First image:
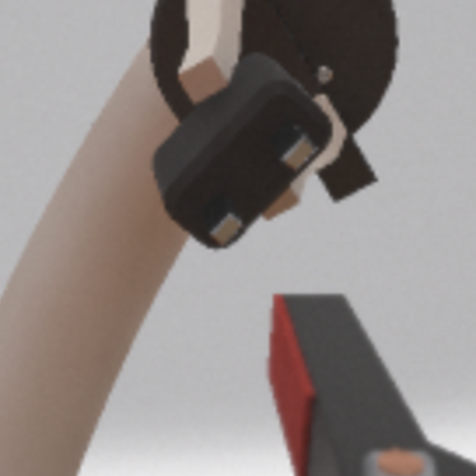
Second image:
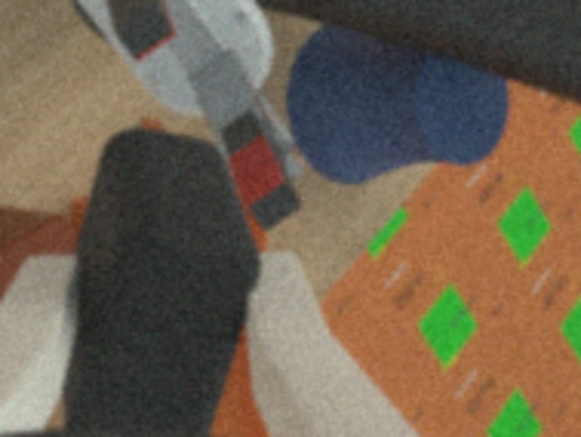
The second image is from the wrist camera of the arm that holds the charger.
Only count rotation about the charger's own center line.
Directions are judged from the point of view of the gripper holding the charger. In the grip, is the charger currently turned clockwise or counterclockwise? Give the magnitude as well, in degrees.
clockwise, 16 degrees
